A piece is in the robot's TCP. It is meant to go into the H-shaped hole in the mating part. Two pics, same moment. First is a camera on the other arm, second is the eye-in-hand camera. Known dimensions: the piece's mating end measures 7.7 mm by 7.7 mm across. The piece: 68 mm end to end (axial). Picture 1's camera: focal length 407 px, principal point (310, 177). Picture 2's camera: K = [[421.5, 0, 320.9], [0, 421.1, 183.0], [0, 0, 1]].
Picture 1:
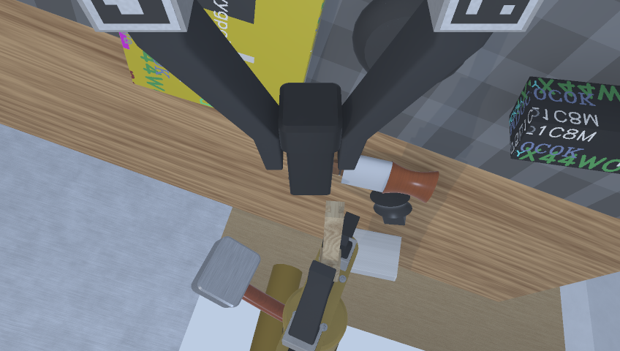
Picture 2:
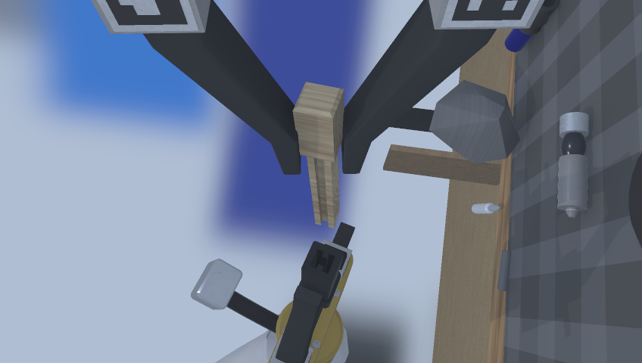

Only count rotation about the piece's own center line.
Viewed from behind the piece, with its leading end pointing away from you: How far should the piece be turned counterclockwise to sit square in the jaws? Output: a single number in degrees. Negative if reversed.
18
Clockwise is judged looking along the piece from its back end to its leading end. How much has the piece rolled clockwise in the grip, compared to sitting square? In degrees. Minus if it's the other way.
18
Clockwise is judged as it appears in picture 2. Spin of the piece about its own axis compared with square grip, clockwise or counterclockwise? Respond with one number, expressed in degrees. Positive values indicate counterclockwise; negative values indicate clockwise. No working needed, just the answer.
-18
